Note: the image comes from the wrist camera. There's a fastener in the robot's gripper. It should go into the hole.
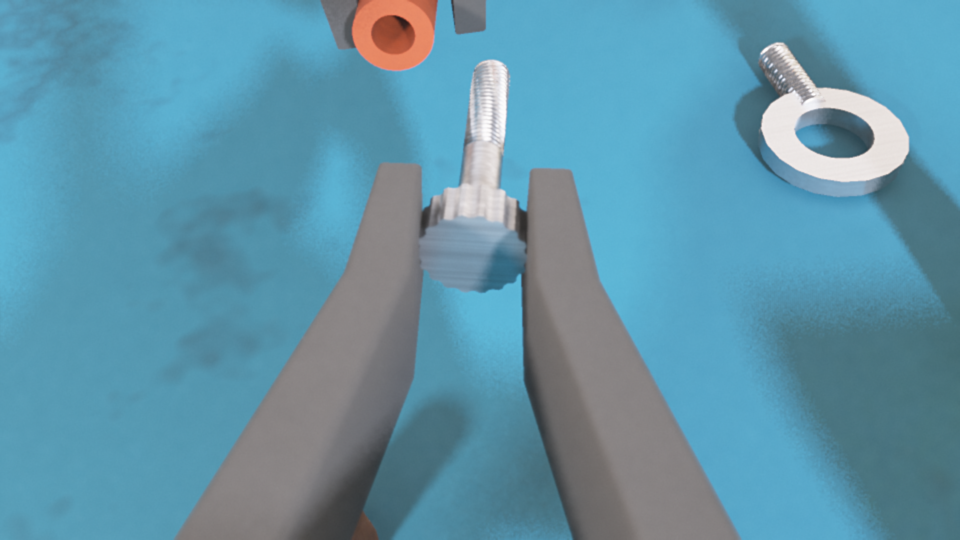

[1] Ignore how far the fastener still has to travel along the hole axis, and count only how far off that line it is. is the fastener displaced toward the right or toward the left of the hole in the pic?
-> toward the right
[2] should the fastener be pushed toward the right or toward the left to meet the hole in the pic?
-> toward the left
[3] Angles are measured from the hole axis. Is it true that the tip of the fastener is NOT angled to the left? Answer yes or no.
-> yes
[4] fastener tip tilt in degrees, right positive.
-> 2.7
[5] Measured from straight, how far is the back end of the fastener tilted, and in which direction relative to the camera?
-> 3.5°, away from the camera
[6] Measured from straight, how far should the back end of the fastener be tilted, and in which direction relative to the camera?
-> 3.5°, toward the camera
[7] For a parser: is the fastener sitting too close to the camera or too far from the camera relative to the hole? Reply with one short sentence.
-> It is too far from the camera.
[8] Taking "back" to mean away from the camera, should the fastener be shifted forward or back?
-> forward
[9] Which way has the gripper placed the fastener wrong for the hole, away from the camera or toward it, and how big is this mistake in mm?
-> Away from the camera, 2 mm.
